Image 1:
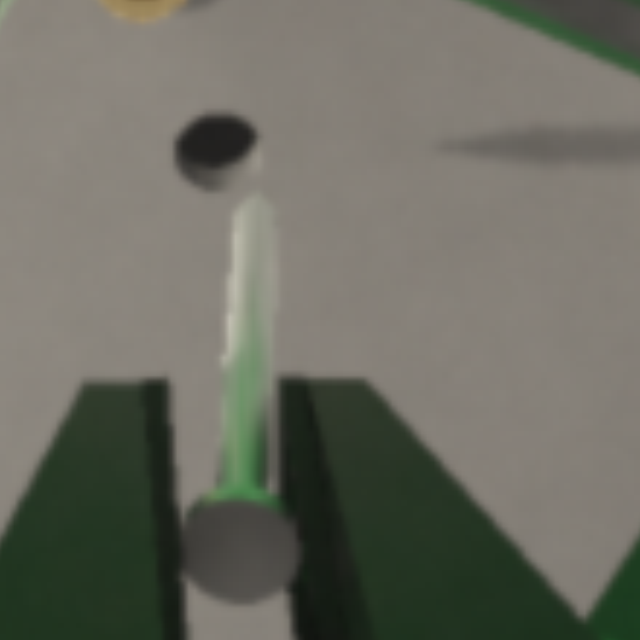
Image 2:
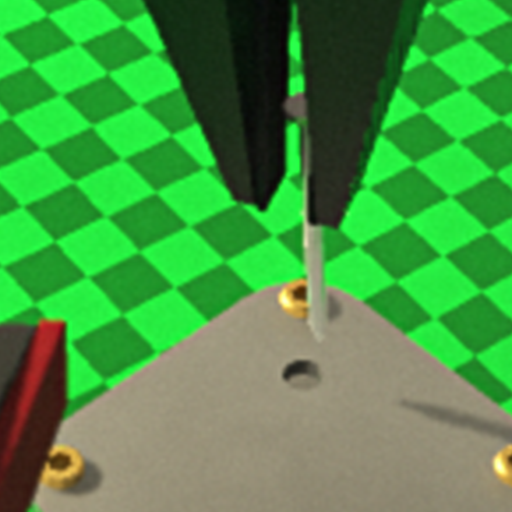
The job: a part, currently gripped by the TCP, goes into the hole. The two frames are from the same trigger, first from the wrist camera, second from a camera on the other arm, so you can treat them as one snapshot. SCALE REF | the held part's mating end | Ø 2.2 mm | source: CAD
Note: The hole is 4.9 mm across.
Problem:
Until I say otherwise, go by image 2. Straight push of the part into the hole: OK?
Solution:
No. Tilt the part's tail end 3.8 degrees to the right and 5.7 degrees toward the viewer, pivoting on its tip. Move the part 1.8 mm to the left. Then guide it straight in.

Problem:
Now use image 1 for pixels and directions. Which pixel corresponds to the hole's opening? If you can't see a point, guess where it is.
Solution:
(218, 152)

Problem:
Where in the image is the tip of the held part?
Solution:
(258, 194)

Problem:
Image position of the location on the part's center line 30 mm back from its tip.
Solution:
(242, 493)

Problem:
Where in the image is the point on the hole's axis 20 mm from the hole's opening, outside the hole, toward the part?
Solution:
(242, 348)

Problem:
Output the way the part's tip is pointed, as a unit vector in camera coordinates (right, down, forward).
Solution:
[0.10, -0.28, 0.96]

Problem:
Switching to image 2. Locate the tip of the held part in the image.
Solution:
(319, 342)

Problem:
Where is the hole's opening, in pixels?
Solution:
(303, 374)

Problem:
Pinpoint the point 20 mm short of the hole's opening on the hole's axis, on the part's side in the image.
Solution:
(306, 260)

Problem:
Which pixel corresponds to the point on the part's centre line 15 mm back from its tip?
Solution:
(314, 245)

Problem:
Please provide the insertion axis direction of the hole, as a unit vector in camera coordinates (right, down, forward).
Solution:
[-0.05, 0.64, 0.77]

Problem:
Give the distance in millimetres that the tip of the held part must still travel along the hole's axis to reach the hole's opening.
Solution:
6.0 mm

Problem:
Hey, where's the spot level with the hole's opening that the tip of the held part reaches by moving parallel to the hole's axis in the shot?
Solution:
(318, 375)

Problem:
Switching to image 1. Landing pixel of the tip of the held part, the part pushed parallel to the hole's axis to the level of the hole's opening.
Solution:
(250, 141)

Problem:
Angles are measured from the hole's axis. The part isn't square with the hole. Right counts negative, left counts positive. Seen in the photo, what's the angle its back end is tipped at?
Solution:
4.9°

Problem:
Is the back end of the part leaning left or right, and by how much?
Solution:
Left, 4.9°
